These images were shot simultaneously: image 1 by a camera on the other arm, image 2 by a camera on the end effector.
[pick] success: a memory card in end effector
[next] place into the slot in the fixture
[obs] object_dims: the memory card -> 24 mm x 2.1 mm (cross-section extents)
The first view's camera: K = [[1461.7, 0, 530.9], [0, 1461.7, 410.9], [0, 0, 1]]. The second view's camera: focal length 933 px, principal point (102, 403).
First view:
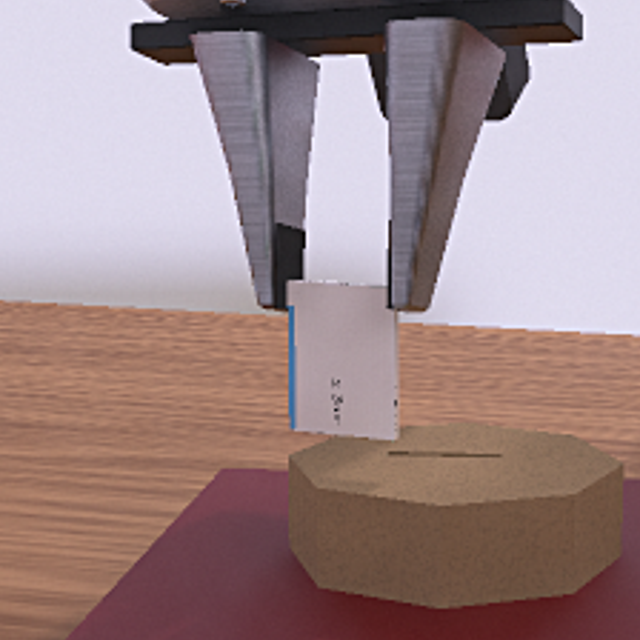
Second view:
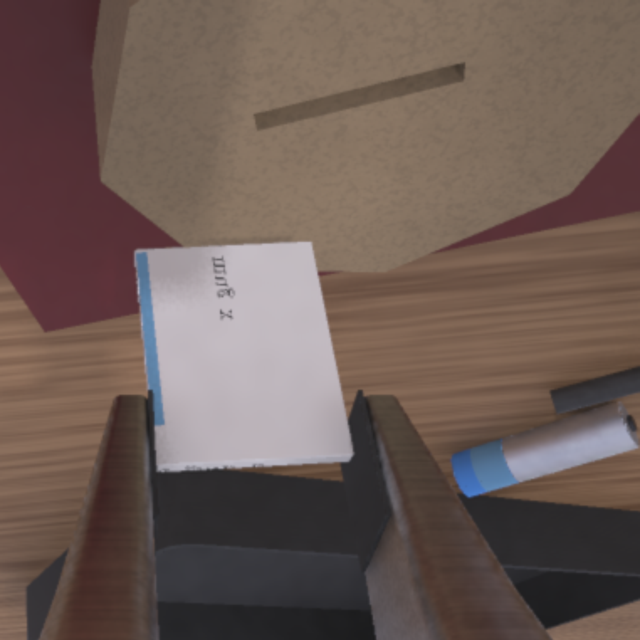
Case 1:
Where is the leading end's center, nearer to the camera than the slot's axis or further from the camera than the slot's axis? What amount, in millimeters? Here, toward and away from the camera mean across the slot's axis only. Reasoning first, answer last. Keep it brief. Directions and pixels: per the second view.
The second view: leading end at (222, 249), slot at (357, 97)
The first view: leading end at (343, 435), slot at (444, 454)
Let g be the gap along the axis, d the offset away from the second view's camera, and s the offset to the right in the second view
s ≈ -20.2 mm
In the second view it looks 13.5 mm out along the axis: 0.75 g + 0.66 d + 0.07 s = 13.5
In the first view it looks 4.0 mm out along the axis: 0.97 g - 0.24 d - 0.02 s = 4.0
Solving: g = 7.3 mm, d = 14.3 mm
=> Further, 14.3 mm
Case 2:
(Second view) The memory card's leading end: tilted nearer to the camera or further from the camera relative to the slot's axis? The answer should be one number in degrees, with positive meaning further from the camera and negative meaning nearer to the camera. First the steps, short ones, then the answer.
If it were straight, the memory card would be seen about 55° from end-on
It's seen about 55° from end-on
Its tail end leans 55 - 55 = 0°
=> 0
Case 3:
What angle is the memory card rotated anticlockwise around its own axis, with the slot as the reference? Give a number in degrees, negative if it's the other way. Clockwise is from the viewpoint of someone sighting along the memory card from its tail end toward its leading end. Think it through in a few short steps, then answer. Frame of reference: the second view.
Across its leading end, its midline runs from (135, 253) to (309, 245)
Matched to the slot, that would run from (137, 267) to (310, 230)
So it's rolled about 16° clockwise
=> -16
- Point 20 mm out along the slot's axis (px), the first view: (444, 365)
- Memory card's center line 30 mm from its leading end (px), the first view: (342, 292)
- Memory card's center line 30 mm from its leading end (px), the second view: (252, 448)
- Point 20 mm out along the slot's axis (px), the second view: (390, 230)
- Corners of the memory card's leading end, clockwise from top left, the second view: (135, 248), (310, 240), (307, 249), (134, 257)
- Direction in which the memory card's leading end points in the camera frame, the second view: [-0.06, -0.89, 0.45]
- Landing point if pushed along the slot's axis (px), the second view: (216, 206)
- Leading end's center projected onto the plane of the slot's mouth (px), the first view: (343, 469)
